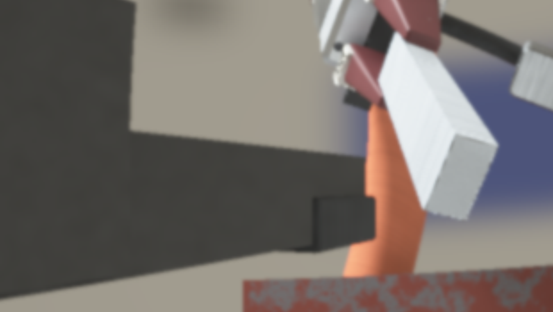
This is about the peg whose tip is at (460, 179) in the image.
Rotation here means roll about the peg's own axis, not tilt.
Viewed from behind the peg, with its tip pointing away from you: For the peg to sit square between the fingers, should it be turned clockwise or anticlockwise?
anticlockwise
